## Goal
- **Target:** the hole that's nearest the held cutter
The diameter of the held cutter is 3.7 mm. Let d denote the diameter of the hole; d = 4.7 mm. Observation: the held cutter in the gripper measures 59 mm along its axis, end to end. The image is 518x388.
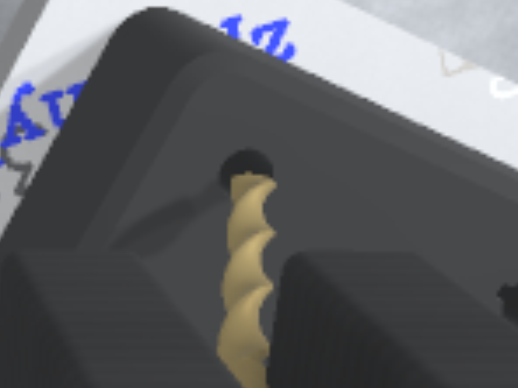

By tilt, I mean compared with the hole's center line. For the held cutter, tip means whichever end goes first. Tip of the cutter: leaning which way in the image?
Right
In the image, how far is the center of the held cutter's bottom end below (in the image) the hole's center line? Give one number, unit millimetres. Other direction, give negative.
0
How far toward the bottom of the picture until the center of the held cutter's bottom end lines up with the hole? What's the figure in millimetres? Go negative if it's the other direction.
0
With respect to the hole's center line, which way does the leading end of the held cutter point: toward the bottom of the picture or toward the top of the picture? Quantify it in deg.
up, 9.3 degrees
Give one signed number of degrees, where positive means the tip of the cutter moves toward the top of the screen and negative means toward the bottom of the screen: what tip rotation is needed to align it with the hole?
-9.3
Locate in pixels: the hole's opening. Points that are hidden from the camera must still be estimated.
[245, 175]
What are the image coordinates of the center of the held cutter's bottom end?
[253, 182]
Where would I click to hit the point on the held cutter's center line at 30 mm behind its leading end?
[244, 361]
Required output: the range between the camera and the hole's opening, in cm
14.5 cm
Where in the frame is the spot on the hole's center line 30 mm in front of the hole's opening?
[386, 295]
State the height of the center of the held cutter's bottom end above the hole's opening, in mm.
2 mm
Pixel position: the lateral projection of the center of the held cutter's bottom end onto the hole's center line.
[254, 182]
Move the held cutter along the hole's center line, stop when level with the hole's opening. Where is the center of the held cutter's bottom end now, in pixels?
[244, 175]
